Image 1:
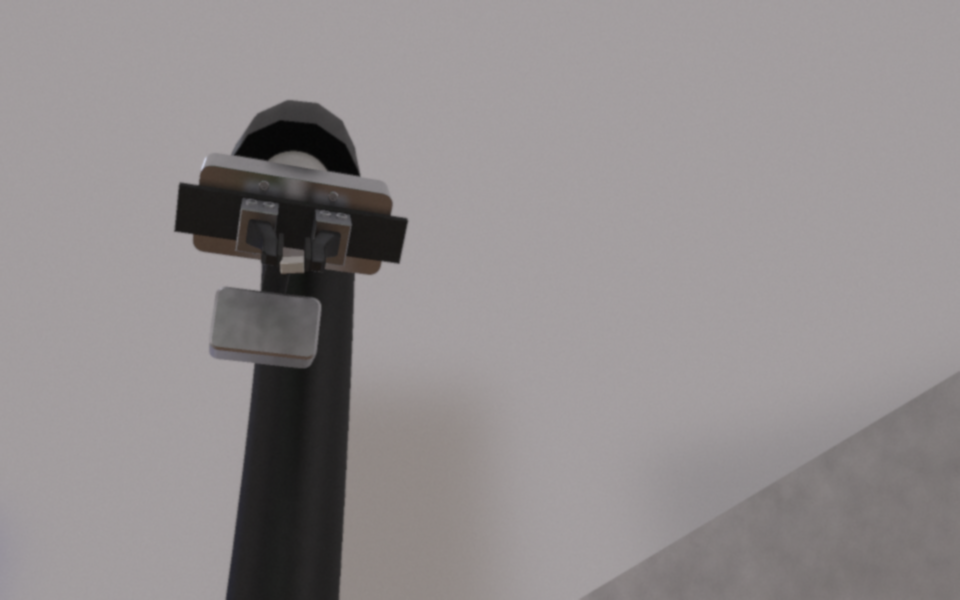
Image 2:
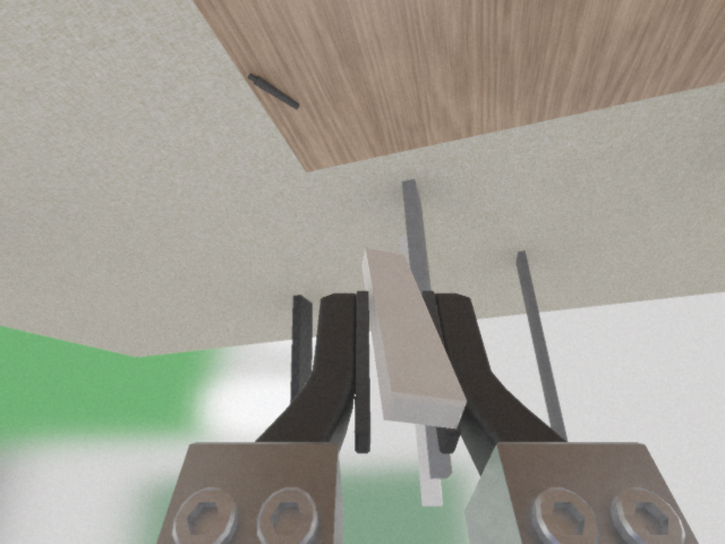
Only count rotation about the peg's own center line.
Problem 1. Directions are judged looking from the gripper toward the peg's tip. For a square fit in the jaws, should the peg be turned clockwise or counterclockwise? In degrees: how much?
Counterclockwise, 11°
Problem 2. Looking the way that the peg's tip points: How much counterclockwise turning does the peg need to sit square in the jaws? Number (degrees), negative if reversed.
+11
